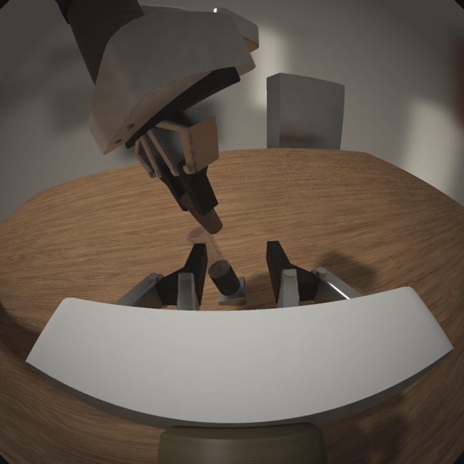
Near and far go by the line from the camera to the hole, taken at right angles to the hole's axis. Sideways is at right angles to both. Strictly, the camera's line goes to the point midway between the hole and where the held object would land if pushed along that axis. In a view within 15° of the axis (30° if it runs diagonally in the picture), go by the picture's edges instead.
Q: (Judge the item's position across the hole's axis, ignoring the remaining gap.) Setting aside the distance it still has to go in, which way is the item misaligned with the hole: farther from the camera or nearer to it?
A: Nearer
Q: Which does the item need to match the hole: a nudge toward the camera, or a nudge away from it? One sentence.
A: It needs a nudge away from the camera.
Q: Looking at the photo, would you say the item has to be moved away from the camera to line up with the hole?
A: Yes
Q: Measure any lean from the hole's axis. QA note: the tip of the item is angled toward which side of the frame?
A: Right
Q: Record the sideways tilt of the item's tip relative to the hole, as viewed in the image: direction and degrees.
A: Right, 8°
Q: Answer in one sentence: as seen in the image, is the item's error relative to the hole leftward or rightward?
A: Its error is rightward.
